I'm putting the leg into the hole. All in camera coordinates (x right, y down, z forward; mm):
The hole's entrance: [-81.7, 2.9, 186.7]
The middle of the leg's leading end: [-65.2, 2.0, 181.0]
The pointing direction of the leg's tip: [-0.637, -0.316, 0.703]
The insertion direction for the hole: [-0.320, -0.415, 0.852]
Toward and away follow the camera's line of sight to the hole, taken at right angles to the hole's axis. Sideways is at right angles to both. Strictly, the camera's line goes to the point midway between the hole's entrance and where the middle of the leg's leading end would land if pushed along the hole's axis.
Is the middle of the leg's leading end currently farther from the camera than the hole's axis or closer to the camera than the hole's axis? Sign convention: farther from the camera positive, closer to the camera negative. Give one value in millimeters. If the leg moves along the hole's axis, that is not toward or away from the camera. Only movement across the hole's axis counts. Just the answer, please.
-6

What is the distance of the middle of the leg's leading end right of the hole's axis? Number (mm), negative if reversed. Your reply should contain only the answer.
+13

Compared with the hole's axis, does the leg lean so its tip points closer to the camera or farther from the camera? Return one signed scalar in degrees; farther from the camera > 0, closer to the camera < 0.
+6

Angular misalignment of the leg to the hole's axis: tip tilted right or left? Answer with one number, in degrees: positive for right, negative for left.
-20
